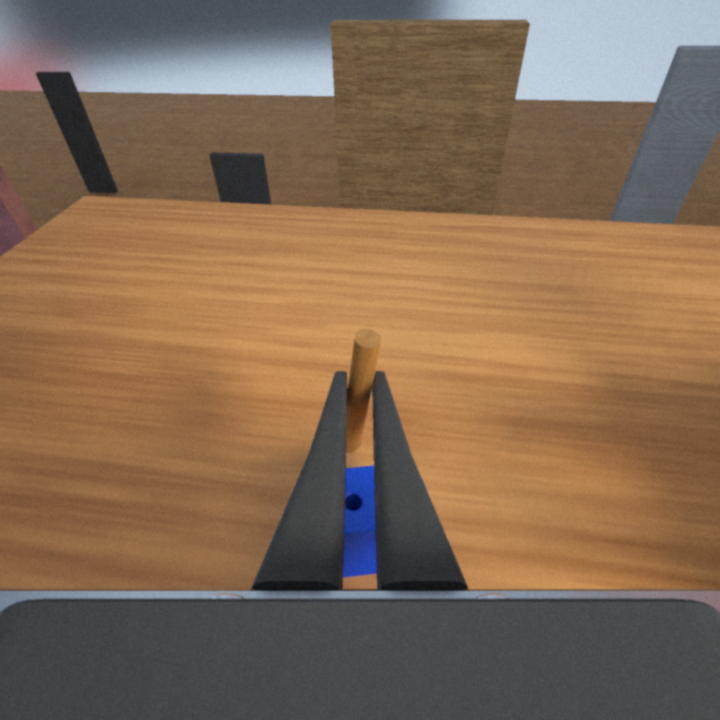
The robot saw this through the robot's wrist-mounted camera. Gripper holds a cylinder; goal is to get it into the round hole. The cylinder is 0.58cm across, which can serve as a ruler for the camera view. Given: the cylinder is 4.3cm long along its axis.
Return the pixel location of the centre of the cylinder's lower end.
(349, 448)
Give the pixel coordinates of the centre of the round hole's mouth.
(353, 501)
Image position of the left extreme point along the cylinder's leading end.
(344, 448)
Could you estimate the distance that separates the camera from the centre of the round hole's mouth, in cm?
15.5 cm
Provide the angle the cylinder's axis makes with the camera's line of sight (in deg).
33
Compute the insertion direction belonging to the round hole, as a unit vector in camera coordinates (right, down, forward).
[0.02, 0.73, 0.69]
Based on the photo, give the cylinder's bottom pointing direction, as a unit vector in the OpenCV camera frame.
[-0.11, 0.70, 0.71]
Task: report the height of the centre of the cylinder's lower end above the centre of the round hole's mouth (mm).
31.3
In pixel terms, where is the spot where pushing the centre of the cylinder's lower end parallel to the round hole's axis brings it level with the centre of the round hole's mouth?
(353, 503)
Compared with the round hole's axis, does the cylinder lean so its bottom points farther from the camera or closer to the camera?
Farther
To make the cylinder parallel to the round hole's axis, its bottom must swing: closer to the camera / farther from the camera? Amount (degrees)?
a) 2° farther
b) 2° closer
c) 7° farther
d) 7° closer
b
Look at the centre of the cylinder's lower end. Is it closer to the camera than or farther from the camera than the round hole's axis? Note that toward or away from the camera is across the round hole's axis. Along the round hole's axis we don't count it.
Closer
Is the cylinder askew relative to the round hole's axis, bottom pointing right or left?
Left
